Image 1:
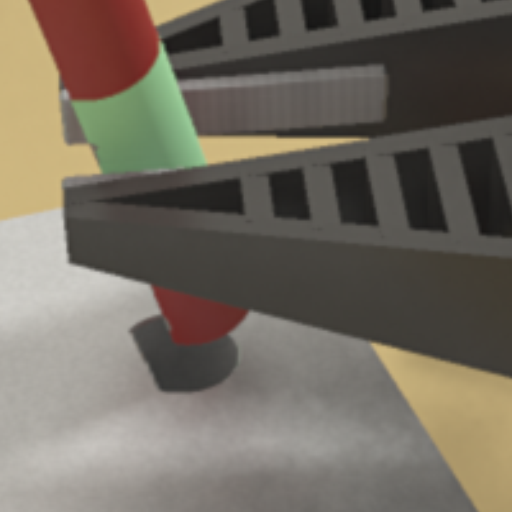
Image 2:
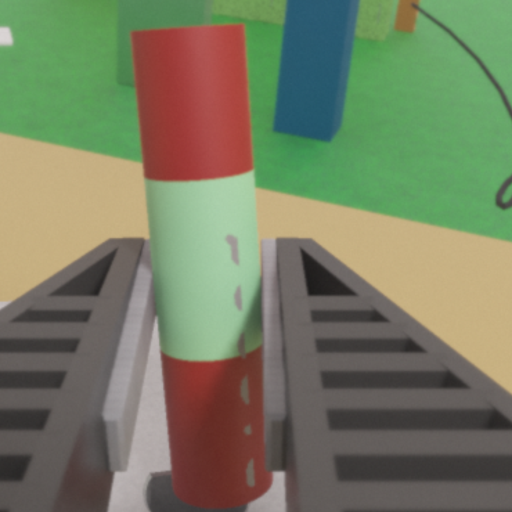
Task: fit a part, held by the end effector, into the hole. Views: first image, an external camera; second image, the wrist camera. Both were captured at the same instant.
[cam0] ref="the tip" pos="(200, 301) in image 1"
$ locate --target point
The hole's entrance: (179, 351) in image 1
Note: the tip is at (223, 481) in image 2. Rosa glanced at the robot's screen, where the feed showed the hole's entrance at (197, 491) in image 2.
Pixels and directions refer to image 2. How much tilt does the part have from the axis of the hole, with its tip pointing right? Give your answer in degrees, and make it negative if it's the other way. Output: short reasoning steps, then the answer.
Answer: Tip at (223, 481)
50 mm back along its center line: (192, 89)
If it were straight, that would be at (258, 114)
The difference has a component of 70.6 px left
At about 9.23 px/mm, that's 70.6 / 9.23 = 7.6 mm
Its tail end leans asin(7.6 / 50) = 9° that way, so its tip points right
=> +9
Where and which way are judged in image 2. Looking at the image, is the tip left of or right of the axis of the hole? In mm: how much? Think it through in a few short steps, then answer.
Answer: Tip at (223, 481), hole at (197, 491)
Gap along the axis ≈ 4.9 mm
Pushed straight in, it lands at (220, 508)
Its miss has a component of 24.2 px right
Scale that way ≈ 7.51 px/mm
Offset = 24.2 / 7.51 = 3.2 mm
=> Right, 3.2 mm
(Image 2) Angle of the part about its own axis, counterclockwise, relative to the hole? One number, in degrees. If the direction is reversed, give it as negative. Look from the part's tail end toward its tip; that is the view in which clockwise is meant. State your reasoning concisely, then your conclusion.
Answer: Across its tip, its midline runs from (173, 484) to (272, 478)
Matched to the hole, that would run from (173, 491) to (270, 471)
So it's rolled about 15° clockwise
=> -15
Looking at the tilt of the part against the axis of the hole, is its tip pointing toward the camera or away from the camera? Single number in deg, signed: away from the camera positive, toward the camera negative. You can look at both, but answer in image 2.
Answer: -15
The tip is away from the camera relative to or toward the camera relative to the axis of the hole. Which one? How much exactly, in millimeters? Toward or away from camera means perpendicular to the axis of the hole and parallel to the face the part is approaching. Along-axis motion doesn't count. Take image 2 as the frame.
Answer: Toward, 2.7 mm
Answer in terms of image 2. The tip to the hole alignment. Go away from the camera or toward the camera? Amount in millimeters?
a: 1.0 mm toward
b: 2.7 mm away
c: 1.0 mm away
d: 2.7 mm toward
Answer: b
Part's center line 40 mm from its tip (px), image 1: (102, 60)
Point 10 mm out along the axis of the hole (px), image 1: (177, 285)
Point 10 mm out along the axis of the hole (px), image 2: (202, 434)
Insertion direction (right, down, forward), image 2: [-0.09, 0.88, 0.47]
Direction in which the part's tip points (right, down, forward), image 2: [0.06, 0.97, 0.23]
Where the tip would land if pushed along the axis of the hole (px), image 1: (201, 333)
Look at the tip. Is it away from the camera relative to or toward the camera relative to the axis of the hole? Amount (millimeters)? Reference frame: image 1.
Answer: Away, 3.3 mm
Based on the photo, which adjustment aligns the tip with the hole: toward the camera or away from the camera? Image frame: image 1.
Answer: Toward
